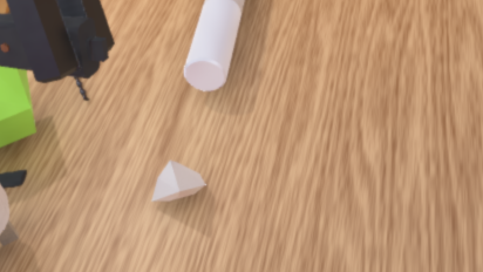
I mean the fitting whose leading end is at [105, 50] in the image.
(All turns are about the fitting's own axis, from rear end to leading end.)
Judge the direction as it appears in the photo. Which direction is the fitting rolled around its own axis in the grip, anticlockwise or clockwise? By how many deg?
anticlockwise, 7°
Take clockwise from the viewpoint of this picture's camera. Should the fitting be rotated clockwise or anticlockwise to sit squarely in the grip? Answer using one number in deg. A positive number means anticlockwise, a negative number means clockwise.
-7
